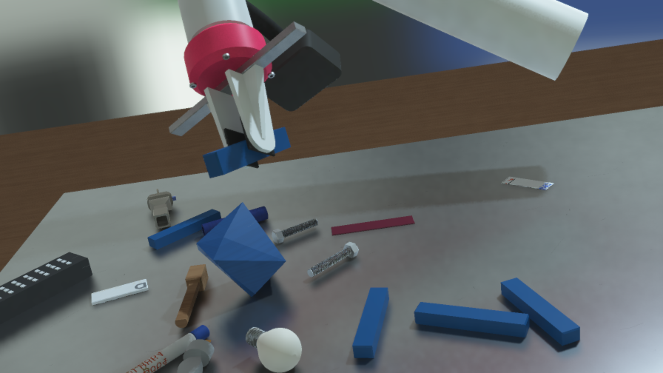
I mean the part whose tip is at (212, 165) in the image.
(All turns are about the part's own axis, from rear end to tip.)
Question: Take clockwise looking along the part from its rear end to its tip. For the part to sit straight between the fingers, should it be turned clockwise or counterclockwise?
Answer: Clockwise
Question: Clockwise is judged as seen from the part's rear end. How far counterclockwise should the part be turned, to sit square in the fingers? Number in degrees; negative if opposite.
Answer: -18
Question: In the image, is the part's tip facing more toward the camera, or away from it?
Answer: Toward
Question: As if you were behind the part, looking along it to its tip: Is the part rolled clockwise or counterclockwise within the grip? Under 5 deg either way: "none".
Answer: Counterclockwise
